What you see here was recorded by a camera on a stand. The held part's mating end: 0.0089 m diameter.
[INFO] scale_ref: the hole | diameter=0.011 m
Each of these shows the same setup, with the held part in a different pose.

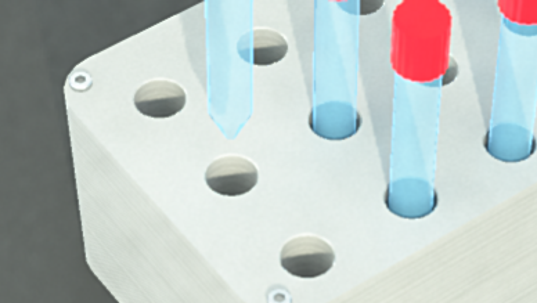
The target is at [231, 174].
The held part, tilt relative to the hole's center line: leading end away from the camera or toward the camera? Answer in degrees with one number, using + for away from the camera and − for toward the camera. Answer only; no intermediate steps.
1.0
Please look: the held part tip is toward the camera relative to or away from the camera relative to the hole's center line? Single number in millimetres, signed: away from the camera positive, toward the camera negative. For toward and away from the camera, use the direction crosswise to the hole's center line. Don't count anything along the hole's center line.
4.0
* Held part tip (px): [230, 135]
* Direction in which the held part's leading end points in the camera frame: [-0.08, 0.57, 0.82]
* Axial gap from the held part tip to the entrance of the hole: 7.3 mm

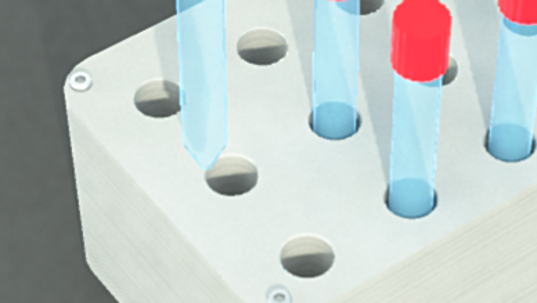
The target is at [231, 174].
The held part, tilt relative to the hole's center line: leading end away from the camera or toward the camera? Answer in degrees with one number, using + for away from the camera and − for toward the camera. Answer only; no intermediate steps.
0.0
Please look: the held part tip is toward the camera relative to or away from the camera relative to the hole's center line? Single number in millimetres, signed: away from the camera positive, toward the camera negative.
-1.8
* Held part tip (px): [205, 166]
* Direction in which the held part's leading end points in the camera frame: [-0.07, 0.58, 0.81]
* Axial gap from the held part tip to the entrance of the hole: 5.0 mm

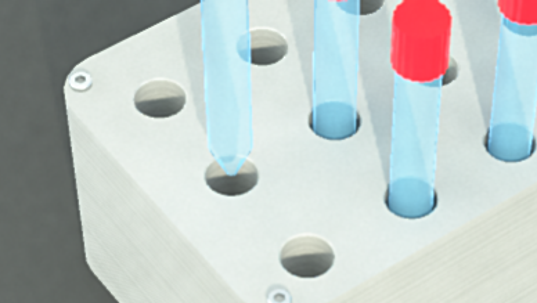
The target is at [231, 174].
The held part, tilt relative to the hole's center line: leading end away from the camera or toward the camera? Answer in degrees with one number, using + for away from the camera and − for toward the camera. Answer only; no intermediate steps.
0.0
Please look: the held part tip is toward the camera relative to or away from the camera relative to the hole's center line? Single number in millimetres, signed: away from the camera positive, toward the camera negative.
0.0
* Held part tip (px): [231, 171]
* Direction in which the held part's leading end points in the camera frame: [-0.06, 0.58, 0.81]
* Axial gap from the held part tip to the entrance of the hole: 1.0 mm

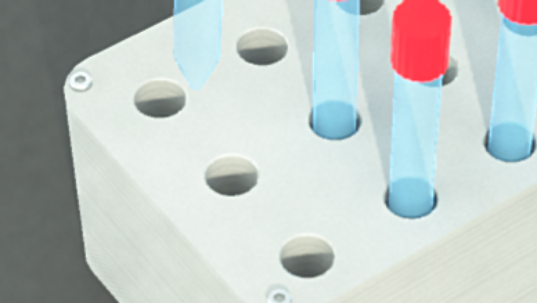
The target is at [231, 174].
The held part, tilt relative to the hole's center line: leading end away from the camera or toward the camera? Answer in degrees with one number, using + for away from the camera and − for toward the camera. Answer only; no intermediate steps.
-4.9
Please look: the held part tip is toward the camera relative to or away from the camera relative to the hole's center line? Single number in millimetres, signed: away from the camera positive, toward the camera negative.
-1.8
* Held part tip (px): [195, 86]
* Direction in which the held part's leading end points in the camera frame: [-0.11, 0.65, 0.75]
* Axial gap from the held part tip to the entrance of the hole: 28.3 mm

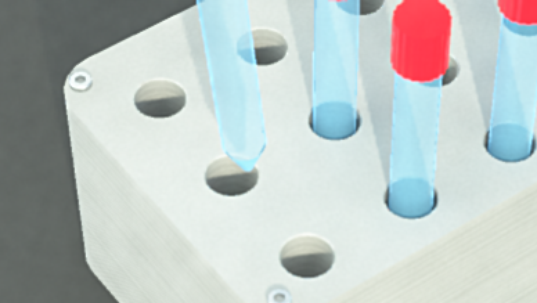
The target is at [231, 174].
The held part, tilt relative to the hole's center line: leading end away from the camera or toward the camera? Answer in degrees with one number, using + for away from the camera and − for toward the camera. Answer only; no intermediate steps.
4.7
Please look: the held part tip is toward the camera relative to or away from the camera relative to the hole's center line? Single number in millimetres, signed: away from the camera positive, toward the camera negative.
-2.7
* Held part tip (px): [247, 166]
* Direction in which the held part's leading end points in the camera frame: [0.01, 0.51, 0.86]
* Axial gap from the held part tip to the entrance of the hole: 5.4 mm

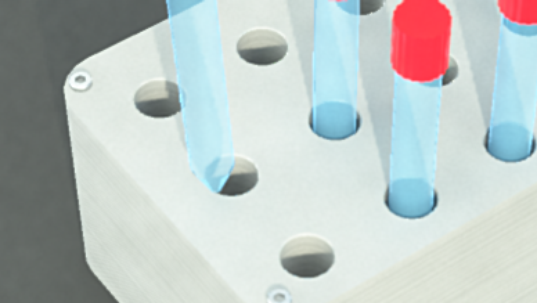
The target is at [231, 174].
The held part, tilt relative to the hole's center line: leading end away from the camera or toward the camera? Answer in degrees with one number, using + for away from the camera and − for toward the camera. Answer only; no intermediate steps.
1.5
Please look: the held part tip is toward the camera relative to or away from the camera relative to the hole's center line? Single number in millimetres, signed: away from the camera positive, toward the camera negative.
-3.7
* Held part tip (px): [215, 188]
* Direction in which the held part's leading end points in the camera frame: [-0.01, 0.56, 0.83]
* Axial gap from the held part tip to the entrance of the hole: 0.2 mm

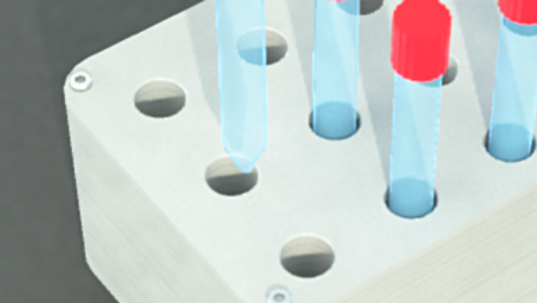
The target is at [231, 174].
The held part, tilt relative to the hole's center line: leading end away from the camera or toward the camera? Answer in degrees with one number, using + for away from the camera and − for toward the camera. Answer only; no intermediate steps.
0.0
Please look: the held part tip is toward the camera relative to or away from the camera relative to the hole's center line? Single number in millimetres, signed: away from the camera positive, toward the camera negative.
-3.9
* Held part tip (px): [245, 168]
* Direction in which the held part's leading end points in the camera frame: [-0.06, 0.58, 0.81]
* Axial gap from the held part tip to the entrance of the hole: 6.1 mm

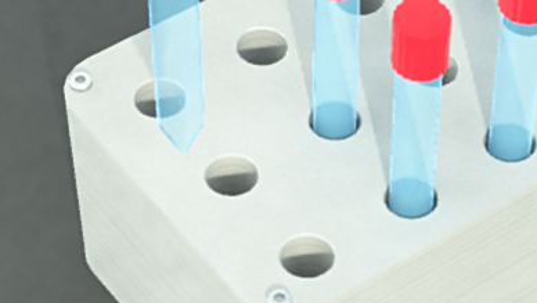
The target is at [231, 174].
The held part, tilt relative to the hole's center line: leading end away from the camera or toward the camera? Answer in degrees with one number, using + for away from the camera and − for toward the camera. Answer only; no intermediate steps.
0.0
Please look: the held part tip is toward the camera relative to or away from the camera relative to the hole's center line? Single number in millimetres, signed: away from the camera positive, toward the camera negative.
-10.4
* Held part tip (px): [182, 148]
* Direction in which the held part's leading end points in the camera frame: [-0.06, 0.58, 0.81]
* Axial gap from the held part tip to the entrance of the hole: 20.4 mm
